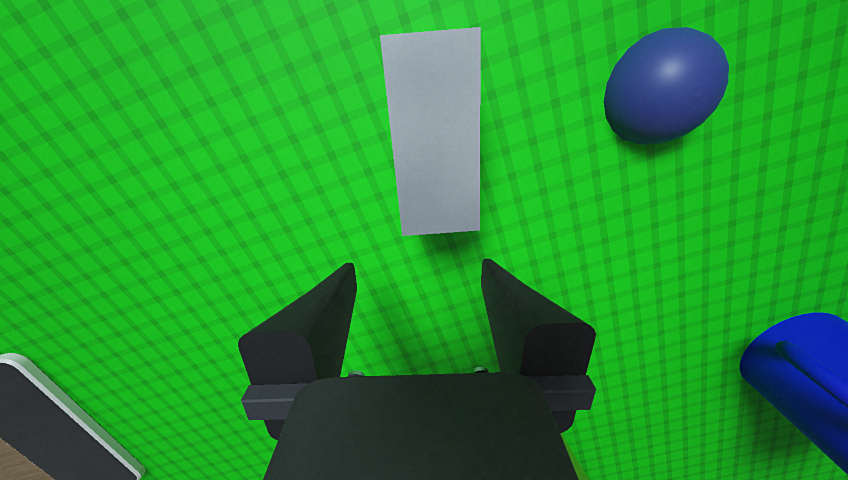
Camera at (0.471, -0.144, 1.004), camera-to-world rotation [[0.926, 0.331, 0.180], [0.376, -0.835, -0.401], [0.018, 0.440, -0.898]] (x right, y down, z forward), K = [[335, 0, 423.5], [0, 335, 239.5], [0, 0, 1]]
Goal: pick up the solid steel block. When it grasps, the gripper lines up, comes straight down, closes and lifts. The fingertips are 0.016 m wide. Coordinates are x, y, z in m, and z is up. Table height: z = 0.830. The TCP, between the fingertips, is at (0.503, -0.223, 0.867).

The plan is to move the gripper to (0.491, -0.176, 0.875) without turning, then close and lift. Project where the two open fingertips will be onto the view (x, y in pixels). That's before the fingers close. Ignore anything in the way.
(358, 184) and (511, 180)

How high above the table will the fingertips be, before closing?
0.045 m

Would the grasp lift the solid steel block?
Yes
